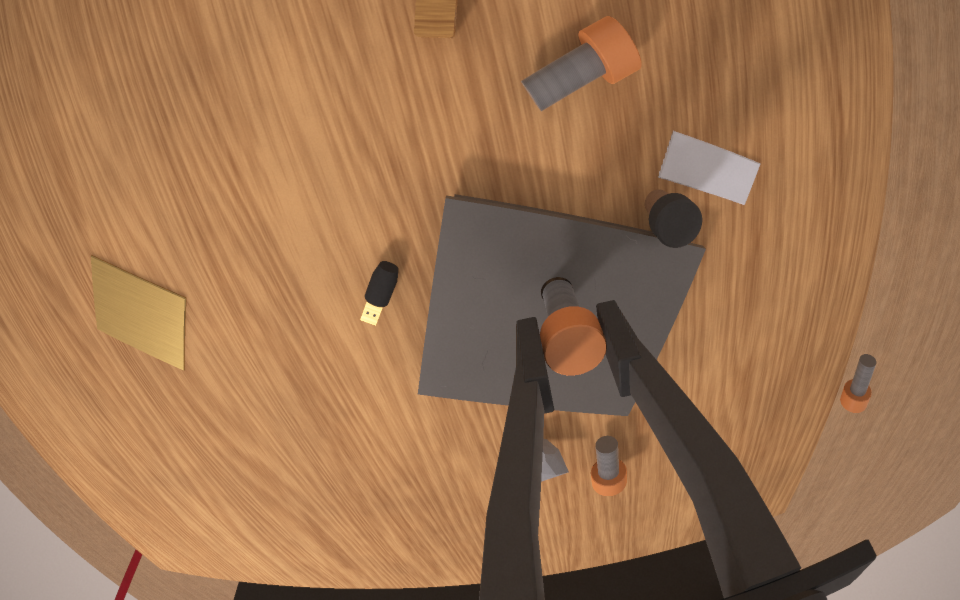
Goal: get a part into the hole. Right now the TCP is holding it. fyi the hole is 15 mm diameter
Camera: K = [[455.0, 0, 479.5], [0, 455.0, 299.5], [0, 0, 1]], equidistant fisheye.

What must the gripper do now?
It's lined up and straight, so push it straight in.
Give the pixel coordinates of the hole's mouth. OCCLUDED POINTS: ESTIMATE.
(557, 291)
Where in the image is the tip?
(558, 293)
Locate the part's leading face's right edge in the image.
(573, 288)
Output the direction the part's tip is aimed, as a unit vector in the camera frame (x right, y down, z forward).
[-0.02, -0.52, 0.85]
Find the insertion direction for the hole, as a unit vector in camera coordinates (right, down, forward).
[-0.01, -0.53, 0.85]
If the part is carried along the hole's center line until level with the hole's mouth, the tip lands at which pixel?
(557, 291)
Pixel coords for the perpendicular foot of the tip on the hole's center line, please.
(557, 293)
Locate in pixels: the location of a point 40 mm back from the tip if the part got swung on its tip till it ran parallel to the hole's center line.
(574, 347)
